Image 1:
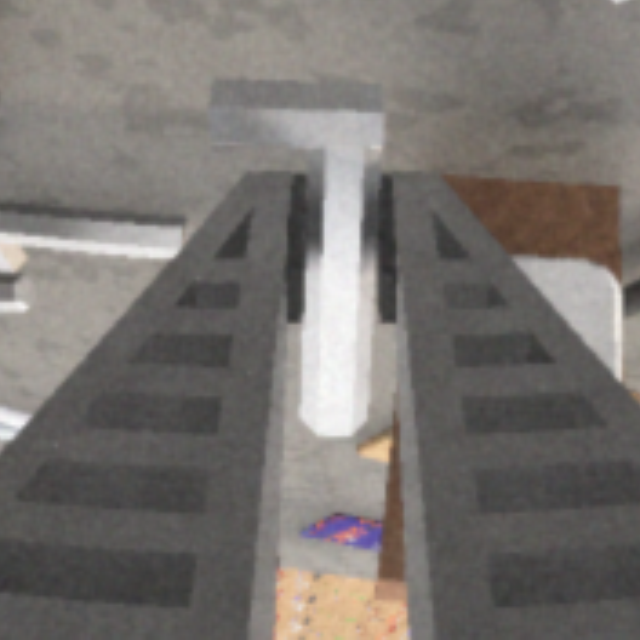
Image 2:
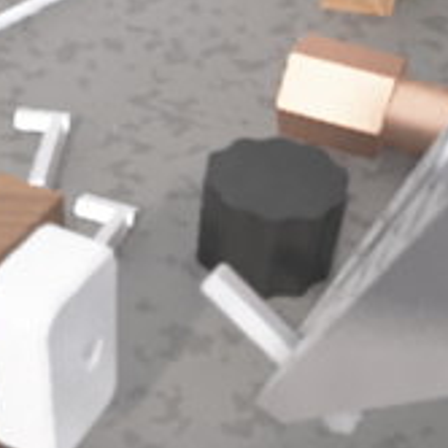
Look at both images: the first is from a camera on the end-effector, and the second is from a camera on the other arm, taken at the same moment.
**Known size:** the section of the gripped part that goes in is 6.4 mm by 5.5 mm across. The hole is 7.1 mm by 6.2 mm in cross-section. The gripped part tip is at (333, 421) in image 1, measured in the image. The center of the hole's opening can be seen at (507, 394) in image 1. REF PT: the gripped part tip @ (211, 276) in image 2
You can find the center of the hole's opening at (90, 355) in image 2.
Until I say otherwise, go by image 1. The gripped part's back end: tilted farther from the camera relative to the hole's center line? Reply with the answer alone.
yes

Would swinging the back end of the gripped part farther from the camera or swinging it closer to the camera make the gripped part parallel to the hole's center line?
closer
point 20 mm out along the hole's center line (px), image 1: (532, 319)

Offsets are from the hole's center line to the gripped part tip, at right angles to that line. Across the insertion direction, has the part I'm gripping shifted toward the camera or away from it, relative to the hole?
It has shifted toward the camera.
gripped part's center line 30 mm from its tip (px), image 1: (344, 144)

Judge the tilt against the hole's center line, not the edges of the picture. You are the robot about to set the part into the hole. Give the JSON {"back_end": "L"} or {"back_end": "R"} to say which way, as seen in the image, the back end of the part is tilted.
{"back_end": "L"}

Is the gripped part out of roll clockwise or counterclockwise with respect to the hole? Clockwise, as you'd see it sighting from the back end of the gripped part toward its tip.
counterclockwise
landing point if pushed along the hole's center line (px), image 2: (143, 251)
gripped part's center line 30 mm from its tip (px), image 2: (335, 398)
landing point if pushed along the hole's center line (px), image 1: (333, 460)
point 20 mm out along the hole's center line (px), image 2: (199, 401)
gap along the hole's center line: 13 mm

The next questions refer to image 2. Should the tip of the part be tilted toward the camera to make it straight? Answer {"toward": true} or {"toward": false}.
{"toward": false}

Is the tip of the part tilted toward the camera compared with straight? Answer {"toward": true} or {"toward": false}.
{"toward": true}
